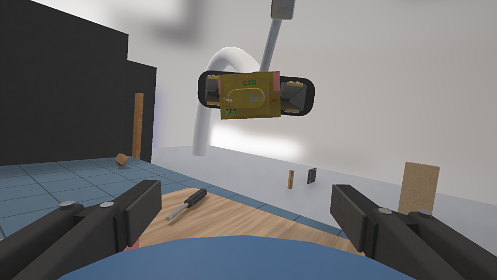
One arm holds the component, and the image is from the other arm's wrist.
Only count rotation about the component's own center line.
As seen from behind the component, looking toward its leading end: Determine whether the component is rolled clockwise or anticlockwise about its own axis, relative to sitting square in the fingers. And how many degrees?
clockwise, 7.9°
